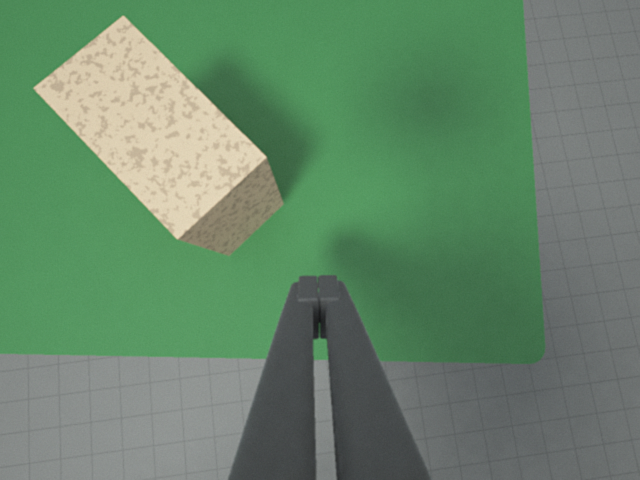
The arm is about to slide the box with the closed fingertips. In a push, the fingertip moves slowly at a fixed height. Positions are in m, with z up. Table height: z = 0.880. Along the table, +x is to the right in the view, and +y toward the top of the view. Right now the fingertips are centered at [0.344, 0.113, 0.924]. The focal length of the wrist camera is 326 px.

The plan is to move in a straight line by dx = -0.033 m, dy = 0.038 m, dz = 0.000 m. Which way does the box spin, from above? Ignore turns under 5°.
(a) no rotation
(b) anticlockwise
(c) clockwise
a

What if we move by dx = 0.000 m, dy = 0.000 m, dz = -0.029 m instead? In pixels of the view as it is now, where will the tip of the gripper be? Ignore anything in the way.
[316, 292]

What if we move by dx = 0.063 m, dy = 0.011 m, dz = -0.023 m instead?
[461, 267]

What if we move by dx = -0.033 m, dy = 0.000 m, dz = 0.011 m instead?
[216, 295]

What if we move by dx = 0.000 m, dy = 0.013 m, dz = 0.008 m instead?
[318, 257]

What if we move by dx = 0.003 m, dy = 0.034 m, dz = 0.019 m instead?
[327, 185]

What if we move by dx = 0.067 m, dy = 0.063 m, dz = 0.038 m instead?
[566, 64]

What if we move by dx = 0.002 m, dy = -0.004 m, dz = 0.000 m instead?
[322, 306]
